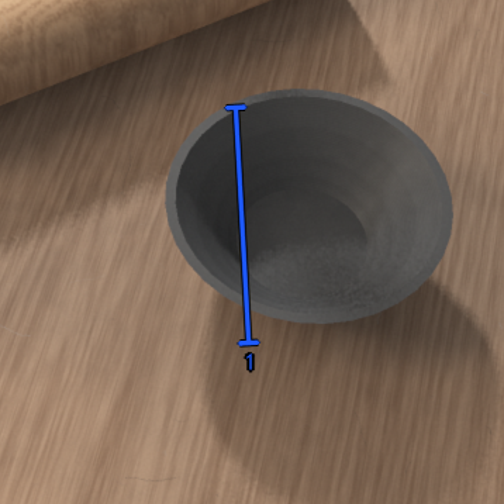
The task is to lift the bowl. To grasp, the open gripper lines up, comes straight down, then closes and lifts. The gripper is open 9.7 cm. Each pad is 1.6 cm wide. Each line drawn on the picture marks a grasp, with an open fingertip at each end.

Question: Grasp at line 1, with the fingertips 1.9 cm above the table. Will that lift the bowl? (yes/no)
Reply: yes
